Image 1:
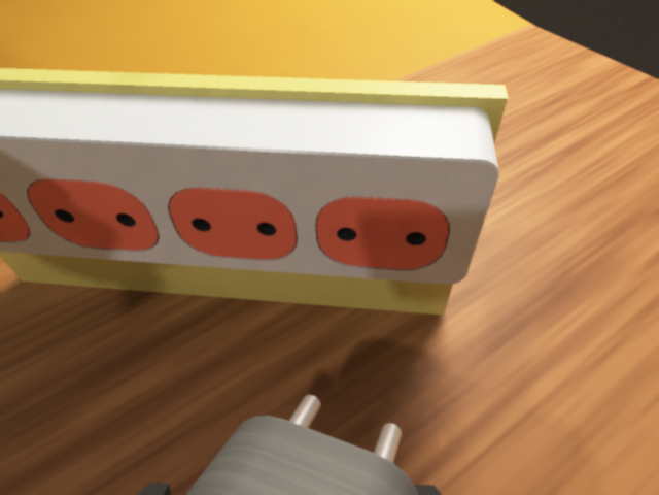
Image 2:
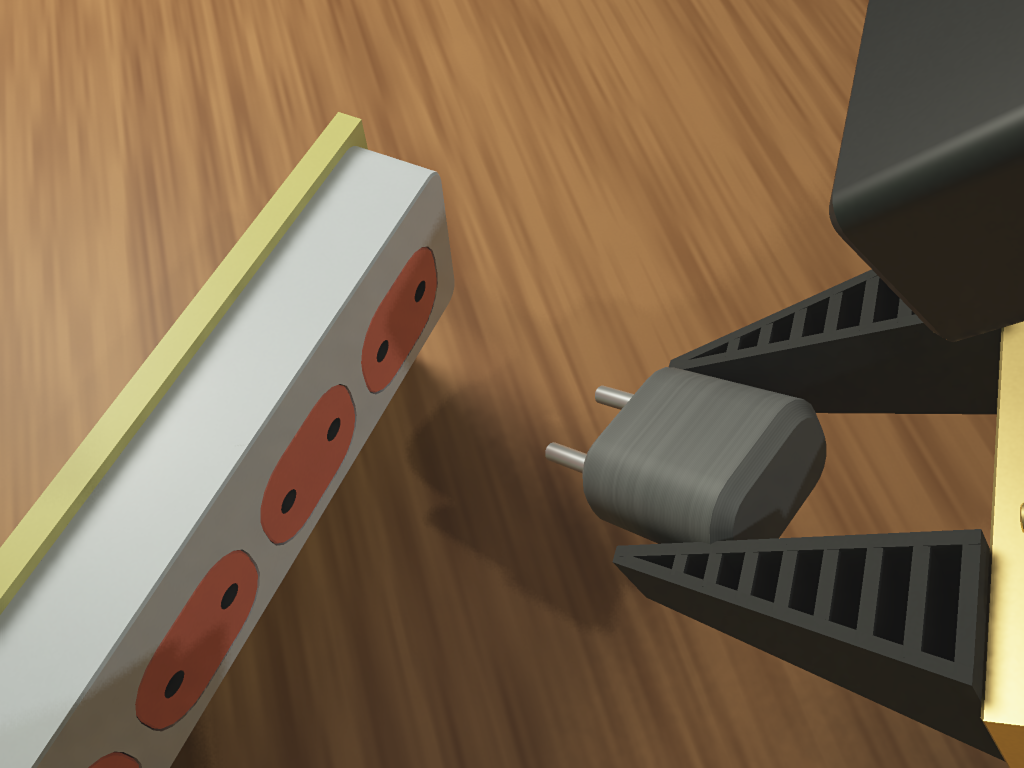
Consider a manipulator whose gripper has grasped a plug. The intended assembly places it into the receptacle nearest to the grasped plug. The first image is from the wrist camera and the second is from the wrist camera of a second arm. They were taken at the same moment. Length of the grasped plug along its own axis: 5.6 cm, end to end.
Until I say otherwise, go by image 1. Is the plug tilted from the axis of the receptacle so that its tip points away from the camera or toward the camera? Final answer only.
Away

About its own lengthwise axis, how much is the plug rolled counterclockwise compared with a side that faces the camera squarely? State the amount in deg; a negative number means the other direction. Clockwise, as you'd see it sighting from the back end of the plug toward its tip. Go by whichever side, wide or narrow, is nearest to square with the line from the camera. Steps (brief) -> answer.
Across its tip, its midline runs from [304, 398] to [401, 433]
Square to the camera, that would run from [306, 391] to [398, 441]
So it's rolled about 11° counterclockwise
So: 11

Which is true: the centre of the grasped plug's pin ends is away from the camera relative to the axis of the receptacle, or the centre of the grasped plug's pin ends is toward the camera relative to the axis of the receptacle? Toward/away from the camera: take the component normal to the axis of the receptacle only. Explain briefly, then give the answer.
Image 1: tip at [351, 415], receptacle at [380, 236]
Image 2: tip at [575, 421], receptacle at [401, 320]
Let g be the gap along the axis, d the offset away from image 1's camera, and s the offset to the right in image 1
s ≈ -4.2 mm
In image 1 it looks 40.7 mm out along the axis: 0.74 g + 0.67 d + 0.01 s = 40.7
In image 2 it looks 45.7 mm out along the axis: 0.93 g + 0.32 d + 0.18 s = 45.7
Solving: g = 46.8 mm, d = 9.1 mm
So: Away

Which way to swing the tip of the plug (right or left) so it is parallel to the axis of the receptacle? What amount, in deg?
Left, 13 degrees

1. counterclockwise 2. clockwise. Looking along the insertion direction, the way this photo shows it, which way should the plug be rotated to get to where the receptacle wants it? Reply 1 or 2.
1
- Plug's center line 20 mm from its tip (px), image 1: [320, 482]
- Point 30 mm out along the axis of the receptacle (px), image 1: [375, 331]
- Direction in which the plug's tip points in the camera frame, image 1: [0.33, -0.30, 0.89]
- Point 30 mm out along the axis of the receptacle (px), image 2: [516, 362]
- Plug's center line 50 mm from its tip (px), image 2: [757, 482]
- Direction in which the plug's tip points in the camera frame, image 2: [-0.66, -0.21, 0.72]
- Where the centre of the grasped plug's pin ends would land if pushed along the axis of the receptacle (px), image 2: [398, 355]
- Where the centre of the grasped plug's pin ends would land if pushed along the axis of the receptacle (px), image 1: [364, 256]
